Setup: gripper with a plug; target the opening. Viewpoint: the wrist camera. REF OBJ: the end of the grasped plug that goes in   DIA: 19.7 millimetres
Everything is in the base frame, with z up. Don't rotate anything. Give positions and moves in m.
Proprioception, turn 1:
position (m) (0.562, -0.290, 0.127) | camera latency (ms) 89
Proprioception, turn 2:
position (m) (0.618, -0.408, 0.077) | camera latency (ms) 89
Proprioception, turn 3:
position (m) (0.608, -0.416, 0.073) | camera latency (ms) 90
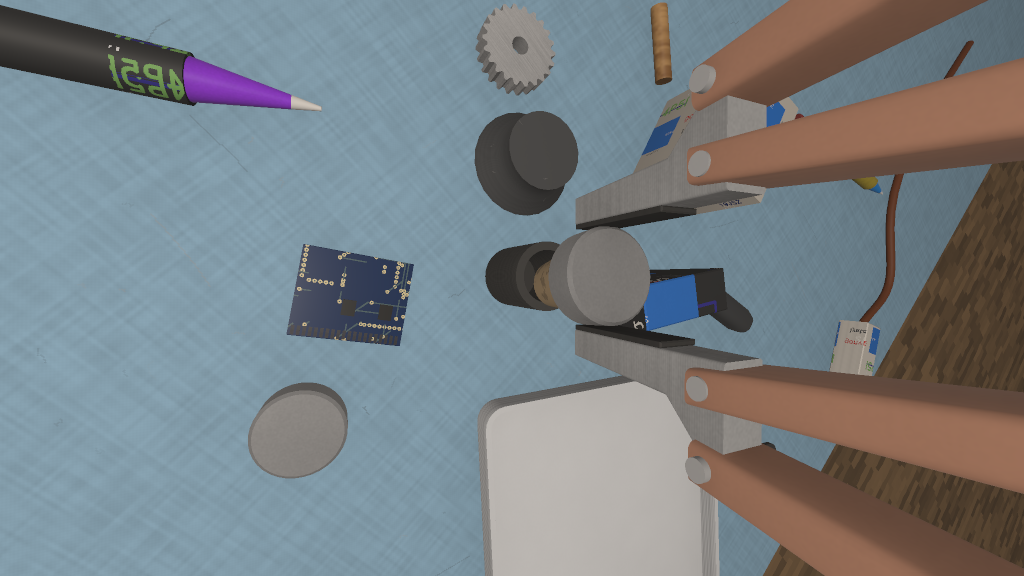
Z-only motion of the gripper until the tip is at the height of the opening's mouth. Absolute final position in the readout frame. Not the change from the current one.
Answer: (0.608, -0.416, 0.058)

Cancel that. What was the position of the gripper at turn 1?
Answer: (0.562, -0.290, 0.127)

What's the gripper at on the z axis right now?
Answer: 0.073 m

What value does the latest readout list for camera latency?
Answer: 90 ms
